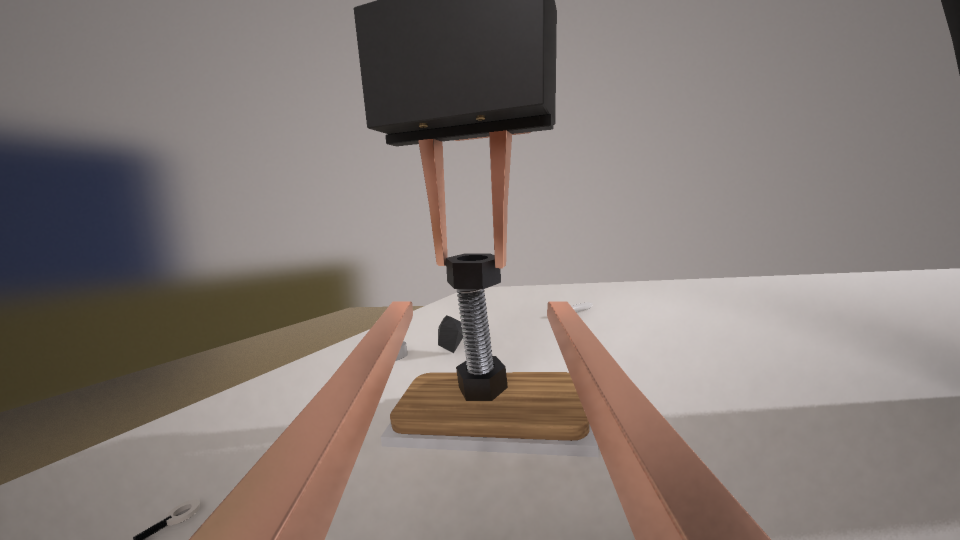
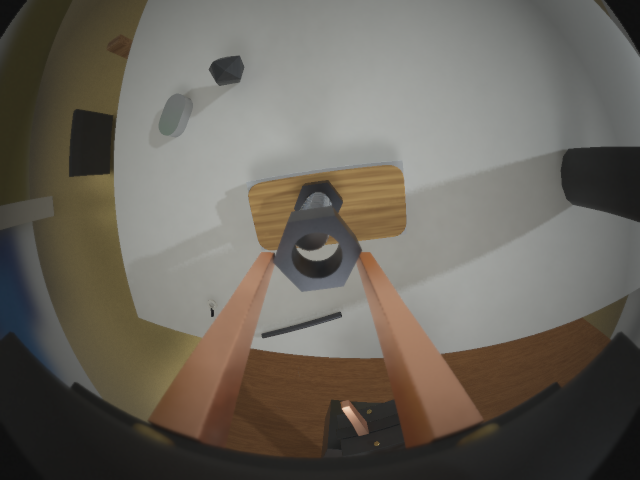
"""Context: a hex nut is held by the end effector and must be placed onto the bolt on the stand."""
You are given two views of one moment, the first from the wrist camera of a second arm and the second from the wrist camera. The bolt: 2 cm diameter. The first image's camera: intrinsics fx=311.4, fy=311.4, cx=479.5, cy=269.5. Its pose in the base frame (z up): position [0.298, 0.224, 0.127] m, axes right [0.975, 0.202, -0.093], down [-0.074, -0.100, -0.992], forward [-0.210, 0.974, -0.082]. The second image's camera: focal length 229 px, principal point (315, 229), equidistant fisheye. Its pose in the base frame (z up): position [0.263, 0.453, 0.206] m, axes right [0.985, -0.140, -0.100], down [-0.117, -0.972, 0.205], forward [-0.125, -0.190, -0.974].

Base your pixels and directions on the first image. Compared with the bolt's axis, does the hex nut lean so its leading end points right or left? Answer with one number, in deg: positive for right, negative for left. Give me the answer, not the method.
-4
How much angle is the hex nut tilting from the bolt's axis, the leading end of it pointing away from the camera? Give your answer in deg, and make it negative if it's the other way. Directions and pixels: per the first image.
2
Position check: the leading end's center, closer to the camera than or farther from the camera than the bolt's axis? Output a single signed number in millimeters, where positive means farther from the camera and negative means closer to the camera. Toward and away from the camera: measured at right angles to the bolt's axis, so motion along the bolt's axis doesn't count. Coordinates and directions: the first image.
-4
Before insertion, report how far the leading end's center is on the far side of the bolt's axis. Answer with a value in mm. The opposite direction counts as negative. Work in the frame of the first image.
-4
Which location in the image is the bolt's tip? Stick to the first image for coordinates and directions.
(470, 287)
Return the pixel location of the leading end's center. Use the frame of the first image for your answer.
(473, 282)
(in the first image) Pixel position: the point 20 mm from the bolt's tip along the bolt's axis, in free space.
(466, 258)
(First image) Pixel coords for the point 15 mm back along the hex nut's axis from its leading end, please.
(472, 260)
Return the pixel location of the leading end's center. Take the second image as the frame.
(316, 241)
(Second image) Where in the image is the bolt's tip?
(309, 233)
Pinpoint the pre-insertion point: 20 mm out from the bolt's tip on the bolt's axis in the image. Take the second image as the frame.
(303, 250)
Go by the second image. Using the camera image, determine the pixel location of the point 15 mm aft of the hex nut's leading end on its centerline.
(317, 254)
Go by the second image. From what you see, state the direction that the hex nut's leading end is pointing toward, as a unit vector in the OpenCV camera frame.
[0.00, -0.32, 0.95]
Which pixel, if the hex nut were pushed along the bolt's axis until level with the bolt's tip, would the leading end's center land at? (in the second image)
(317, 238)
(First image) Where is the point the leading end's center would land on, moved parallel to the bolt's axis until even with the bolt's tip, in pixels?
(474, 288)
